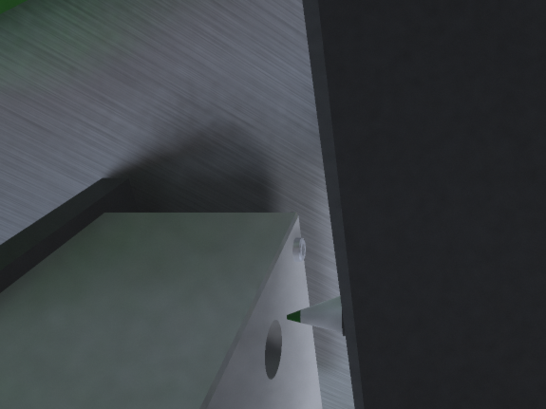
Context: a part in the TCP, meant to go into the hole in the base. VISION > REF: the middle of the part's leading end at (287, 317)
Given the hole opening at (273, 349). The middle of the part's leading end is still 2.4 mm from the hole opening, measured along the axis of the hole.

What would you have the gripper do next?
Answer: Swing the part's tail end 2.4° toward the bottom of the picture and 4.5° nearer to the camera, pivoting on its leading end. Move the part 5.0 mm toward the bottom of the picture and 2.4 mm further from the camera. Then guide it straight in.
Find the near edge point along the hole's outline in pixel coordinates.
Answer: (265, 350)
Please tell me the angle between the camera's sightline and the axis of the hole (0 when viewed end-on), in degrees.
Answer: 74.5
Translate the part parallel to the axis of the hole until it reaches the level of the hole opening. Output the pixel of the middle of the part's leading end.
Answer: (271, 317)
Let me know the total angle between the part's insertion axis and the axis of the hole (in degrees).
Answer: 5.1
